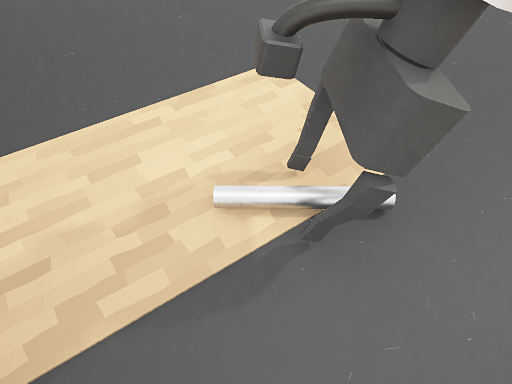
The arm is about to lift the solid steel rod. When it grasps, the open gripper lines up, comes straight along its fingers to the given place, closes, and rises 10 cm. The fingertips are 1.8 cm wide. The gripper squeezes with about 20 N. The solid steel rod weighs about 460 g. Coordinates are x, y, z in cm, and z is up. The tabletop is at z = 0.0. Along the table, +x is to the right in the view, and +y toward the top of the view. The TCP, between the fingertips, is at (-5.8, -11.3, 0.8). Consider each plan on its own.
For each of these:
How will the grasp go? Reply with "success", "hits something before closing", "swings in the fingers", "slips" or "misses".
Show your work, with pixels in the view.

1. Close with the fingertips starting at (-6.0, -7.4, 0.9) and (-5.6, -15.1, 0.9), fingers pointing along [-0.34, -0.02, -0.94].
Open fingertips: (296, 169) and (308, 232)
Their height above the table: 0.9 cm
Way in: clear.
The fingers overlap it by 1.6 cm from their tips.
Width at the pads: 2.1 cm
Once gripped, the pads press on it about 5° from head-on.
Weight: about 460 g
Center of mass: (302, 197)
The pads can hold that.
Answer: success

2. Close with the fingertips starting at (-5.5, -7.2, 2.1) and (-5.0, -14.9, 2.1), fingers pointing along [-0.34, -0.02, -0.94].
Open fingertips: (302, 159) and (316, 222)
Their height above the table: 2.1 cm
Way in: clear.
The fingers overlap it by 0.4 cm from their tips.
They meet a corner or a slope.
That's too steep for friction to hold.
Answer: slips

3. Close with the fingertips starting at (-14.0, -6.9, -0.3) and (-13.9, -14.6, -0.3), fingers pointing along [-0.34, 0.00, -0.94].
Open fingertips: (218, 173) and (212, 235)
Their height above the table: -0.3 cm
Way in: a finger hits the table at (223, 240).
Answer: hits something before closing

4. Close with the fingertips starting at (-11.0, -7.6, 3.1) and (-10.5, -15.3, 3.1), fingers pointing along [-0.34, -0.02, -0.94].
Open fingertips: (246, 153) and (251, 218)
Their height above the table: 3.1 cm
Way in: clear.
Between the pads: nothing. They close 0.8 cm short of it.
Answer: misses

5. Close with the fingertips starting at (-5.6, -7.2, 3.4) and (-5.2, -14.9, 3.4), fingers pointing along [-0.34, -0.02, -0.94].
Open fingertips: (302, 149) and (316, 213)
Their height above the table: 3.4 cm
Way in: clear.
Between the pads: nothing. They close 1.0 cm short of it.
Answer: misses
